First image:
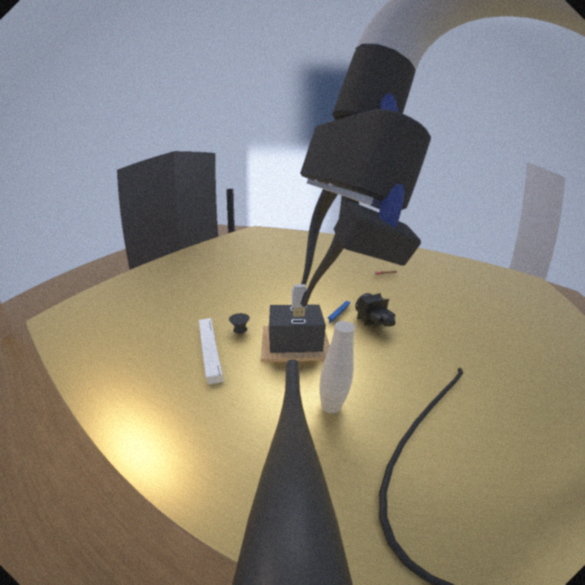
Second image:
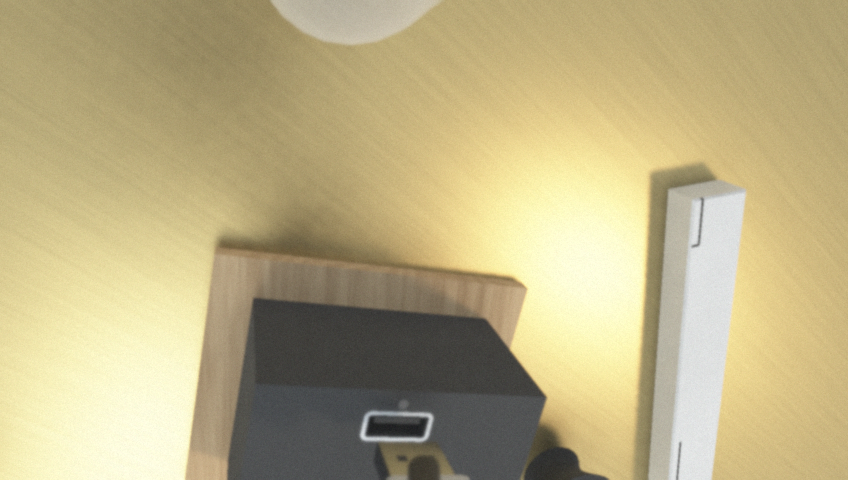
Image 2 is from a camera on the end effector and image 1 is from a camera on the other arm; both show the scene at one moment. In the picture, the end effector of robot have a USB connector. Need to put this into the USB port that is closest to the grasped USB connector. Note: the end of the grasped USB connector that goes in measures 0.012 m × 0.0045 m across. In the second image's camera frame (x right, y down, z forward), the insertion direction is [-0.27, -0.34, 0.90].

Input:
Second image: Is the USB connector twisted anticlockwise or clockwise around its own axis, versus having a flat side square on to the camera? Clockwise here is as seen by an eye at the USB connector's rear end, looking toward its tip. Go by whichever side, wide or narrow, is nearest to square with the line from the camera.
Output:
clockwise

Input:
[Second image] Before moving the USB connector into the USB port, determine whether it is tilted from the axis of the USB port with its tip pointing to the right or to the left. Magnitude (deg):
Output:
2.7° left

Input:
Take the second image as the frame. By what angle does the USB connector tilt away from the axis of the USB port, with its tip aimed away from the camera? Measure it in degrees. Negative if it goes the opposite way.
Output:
4.0

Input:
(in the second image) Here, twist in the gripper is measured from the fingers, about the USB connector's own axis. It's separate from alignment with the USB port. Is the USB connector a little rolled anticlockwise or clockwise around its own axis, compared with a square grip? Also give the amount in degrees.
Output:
12.0° clockwise

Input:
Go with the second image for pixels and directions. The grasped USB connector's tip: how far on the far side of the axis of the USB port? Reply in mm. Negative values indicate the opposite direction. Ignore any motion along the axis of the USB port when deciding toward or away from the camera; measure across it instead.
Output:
0
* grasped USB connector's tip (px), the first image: (298, 315)
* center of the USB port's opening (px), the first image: (298, 321)
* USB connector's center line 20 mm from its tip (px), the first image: (299, 299)
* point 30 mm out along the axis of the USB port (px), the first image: (299, 296)
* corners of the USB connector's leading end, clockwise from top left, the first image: (293, 314), (304, 313), (304, 316), (293, 316)
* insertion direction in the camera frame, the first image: [-0.02, 0.90, 0.43]
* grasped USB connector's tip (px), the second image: (405, 451)
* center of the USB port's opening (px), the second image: (397, 426)
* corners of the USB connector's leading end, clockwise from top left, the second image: (377, 440), (437, 440), (432, 461), (372, 461)
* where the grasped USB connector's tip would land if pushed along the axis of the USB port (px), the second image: (396, 426)
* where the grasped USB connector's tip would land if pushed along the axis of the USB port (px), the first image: (298, 321)
